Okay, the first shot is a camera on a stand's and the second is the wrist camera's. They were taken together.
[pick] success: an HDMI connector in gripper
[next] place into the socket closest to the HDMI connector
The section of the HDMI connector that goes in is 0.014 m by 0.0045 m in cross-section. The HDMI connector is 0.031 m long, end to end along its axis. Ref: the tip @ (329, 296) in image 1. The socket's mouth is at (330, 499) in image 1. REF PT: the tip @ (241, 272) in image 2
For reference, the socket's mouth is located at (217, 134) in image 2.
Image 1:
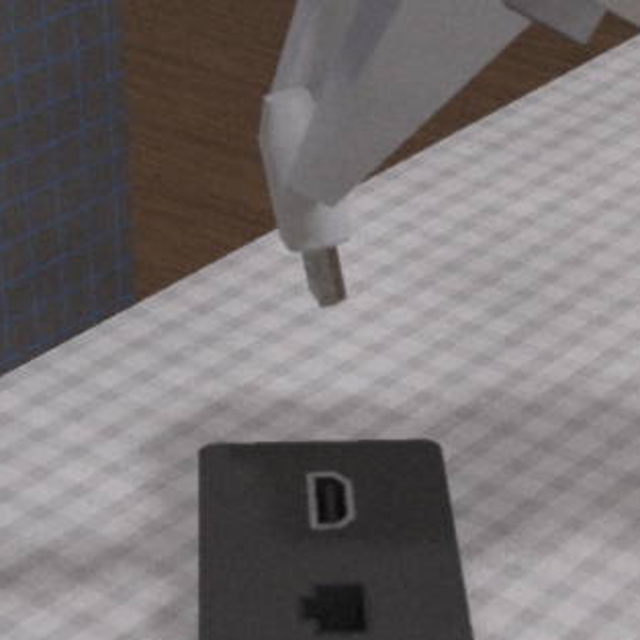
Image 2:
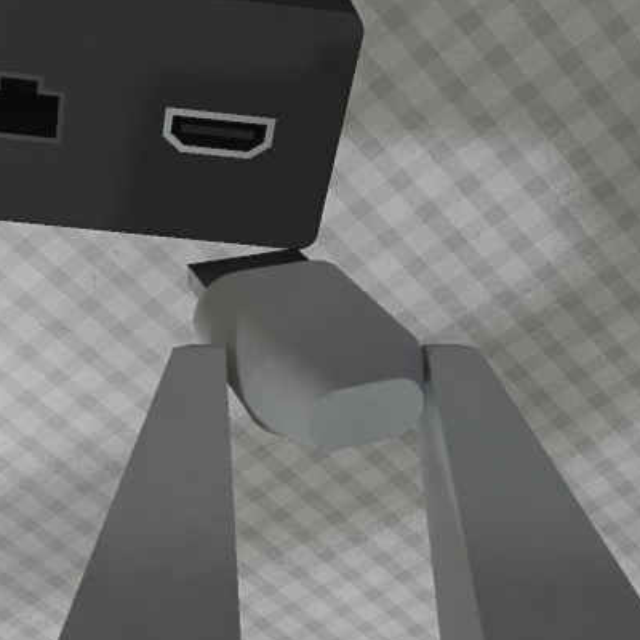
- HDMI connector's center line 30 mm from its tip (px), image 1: (288, 103)
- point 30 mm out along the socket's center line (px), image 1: (331, 337)
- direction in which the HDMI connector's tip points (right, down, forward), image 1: [0.20, 0.92, 0.34]
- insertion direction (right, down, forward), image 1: [-0.01, 0.81, 0.58]
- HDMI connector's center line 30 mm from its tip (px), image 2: (360, 407)
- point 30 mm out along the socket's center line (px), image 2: (230, 243)
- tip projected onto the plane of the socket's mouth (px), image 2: (224, 132)
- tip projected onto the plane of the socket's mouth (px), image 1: (328, 497)

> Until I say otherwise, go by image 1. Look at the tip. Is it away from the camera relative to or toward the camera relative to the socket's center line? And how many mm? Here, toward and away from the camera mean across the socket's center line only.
away, 0.9 mm

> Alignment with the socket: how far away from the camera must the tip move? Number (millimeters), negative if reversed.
-0.9

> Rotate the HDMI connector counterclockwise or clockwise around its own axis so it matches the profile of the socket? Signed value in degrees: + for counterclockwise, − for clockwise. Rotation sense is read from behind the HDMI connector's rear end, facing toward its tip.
-6

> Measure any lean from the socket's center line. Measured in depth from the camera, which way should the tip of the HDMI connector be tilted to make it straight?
Away from the camera

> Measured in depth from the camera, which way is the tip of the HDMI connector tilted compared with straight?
Toward the camera

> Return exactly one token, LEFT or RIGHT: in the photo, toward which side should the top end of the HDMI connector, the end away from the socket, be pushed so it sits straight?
RIGHT

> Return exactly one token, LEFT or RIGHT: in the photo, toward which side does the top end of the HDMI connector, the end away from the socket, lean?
LEFT
